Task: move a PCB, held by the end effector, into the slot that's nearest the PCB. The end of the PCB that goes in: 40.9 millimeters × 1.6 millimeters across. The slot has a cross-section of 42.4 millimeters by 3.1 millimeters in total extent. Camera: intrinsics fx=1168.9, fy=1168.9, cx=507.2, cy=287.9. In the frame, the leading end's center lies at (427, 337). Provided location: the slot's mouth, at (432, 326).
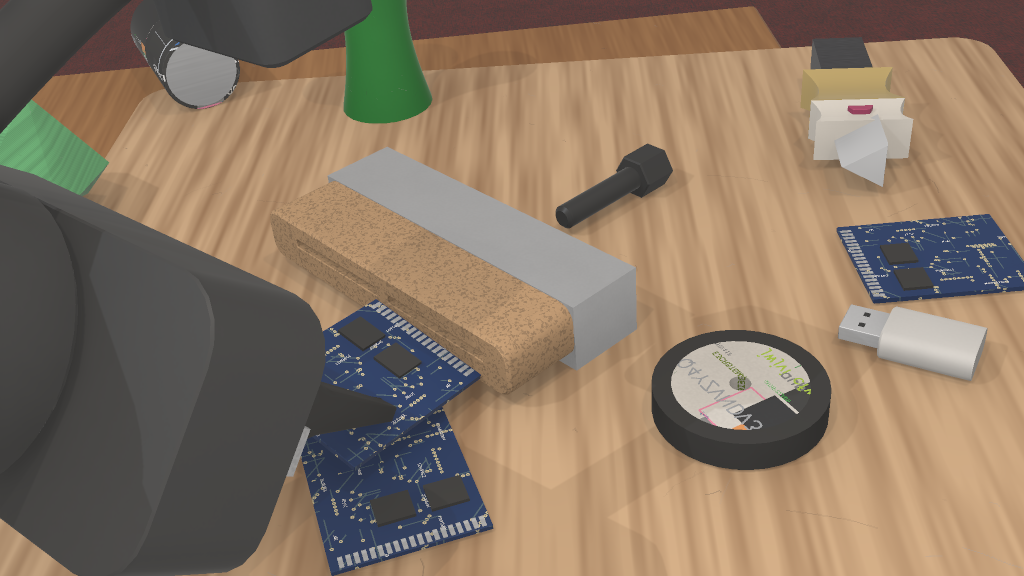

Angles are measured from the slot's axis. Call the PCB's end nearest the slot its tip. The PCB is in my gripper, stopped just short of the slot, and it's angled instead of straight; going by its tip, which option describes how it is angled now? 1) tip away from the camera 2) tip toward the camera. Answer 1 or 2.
1
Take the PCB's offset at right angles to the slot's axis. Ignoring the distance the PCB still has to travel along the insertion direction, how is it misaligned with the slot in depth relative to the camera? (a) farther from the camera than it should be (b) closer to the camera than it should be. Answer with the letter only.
a
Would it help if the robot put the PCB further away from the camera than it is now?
No
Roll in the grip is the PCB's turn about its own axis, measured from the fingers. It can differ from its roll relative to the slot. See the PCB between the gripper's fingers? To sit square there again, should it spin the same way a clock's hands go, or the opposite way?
It should spin the opposite way to a clock's hands, by 14°.
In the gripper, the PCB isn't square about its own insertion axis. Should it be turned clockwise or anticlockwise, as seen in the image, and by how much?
anticlockwise, 14°
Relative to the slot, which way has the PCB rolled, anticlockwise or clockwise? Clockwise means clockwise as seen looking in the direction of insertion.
clockwise
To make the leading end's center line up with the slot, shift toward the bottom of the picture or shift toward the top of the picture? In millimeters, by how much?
up, 1.9 mm
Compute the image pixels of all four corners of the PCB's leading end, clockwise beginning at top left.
(377, 298), (481, 374), (480, 377), (376, 302)
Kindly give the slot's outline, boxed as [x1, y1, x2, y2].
[386, 294, 482, 361]
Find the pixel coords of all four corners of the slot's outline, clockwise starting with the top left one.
(386, 294), (481, 352), (482, 361), (387, 302)
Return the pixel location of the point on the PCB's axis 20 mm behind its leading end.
(379, 369)
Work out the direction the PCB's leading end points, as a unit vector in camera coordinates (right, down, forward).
[0.62, -0.42, 0.67]
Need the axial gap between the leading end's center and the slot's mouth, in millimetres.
2.7 mm
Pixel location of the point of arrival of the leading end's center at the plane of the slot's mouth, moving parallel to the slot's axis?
(434, 333)
